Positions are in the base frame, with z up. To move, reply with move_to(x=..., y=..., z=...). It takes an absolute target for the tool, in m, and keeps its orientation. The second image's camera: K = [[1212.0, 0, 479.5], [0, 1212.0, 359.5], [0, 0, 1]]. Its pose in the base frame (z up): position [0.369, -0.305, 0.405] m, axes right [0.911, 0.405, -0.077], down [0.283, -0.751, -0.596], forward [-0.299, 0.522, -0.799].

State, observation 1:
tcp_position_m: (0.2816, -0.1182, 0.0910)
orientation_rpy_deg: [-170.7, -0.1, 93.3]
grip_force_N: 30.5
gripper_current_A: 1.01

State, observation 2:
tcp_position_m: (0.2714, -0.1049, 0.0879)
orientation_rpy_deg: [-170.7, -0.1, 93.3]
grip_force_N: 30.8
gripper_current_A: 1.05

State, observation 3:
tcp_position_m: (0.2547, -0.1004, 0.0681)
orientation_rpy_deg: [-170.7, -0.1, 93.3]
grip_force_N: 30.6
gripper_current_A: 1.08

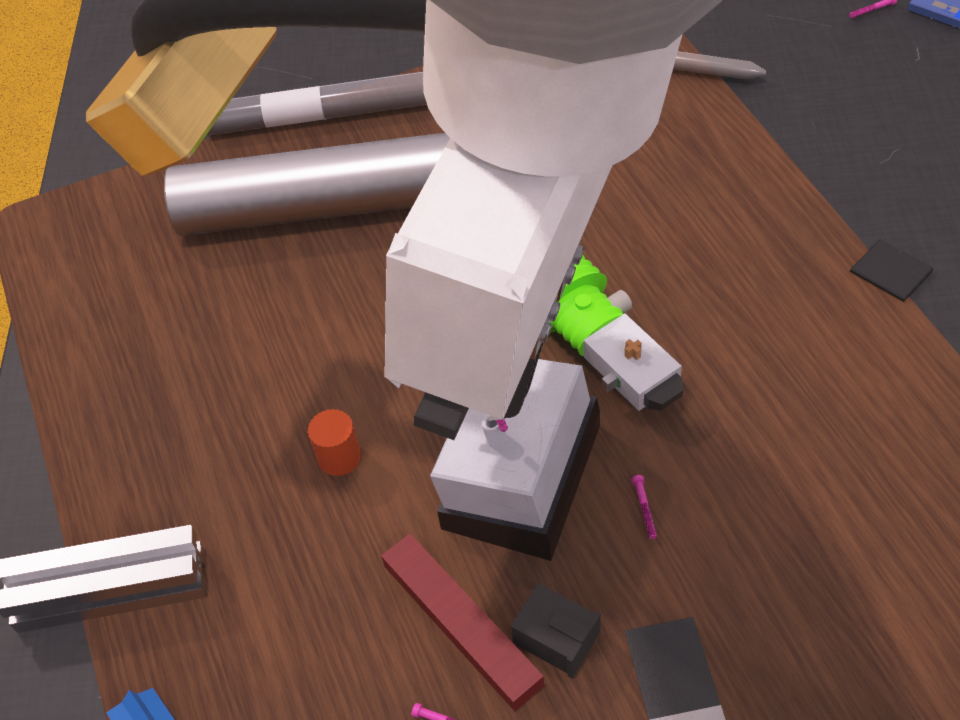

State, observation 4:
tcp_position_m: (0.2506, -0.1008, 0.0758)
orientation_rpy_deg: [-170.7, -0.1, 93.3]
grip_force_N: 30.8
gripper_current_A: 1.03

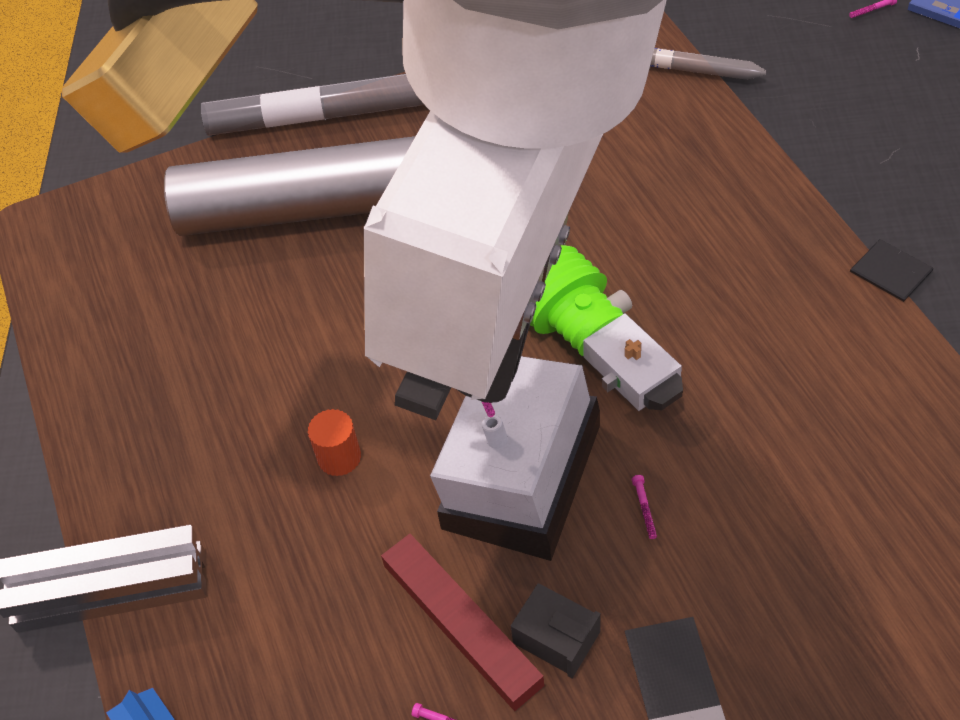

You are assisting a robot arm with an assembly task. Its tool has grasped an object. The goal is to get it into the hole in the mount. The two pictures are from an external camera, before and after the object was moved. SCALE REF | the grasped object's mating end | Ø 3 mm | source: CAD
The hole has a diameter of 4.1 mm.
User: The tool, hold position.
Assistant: move_to(x=0.2506, y=-0.1008, z=0.0758)
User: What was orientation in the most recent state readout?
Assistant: [-170.7, -0.1, 93.3]
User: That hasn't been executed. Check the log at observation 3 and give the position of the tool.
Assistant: (0.2547, -0.1004, 0.0681)
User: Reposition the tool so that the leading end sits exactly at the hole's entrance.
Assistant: move_to(x=0.2493, y=-0.0989, z=0.0671)
